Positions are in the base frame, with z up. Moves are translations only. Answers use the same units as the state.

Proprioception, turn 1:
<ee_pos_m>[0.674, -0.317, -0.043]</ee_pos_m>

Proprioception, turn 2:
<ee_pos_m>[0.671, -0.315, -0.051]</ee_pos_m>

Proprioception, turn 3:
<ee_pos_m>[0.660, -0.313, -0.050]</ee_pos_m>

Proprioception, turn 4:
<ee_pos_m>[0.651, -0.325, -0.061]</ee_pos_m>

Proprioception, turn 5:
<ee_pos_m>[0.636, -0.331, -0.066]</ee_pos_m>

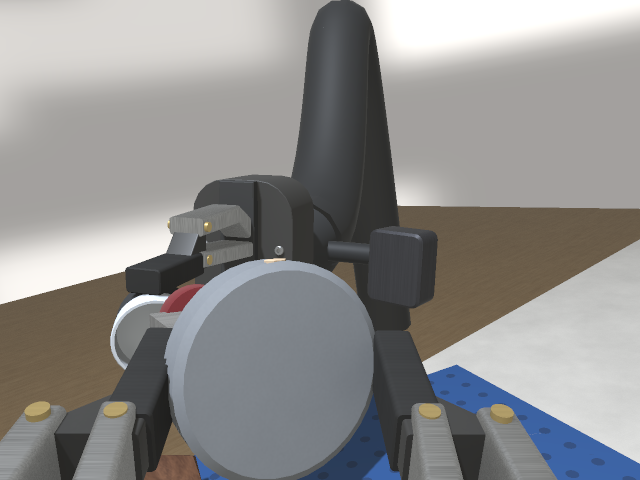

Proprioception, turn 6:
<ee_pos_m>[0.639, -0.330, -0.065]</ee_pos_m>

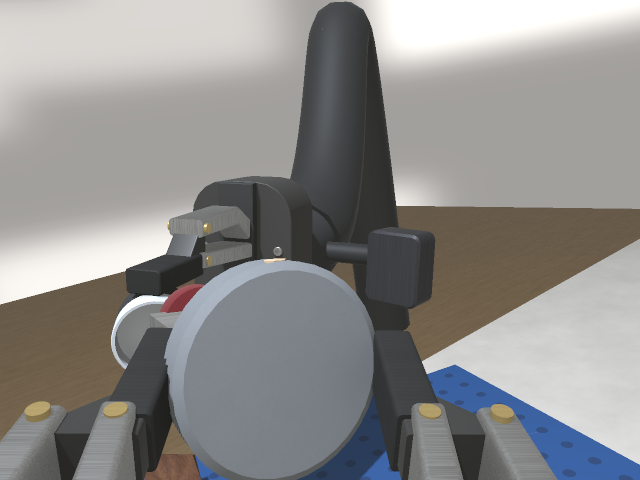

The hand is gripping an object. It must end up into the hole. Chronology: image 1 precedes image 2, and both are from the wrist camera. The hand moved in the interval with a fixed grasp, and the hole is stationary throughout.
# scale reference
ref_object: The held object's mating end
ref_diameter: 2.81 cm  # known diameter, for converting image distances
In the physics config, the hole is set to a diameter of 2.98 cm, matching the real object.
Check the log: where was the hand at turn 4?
[0.651, -0.325, -0.061]
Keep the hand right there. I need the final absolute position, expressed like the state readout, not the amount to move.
[0.639, -0.330, -0.065]
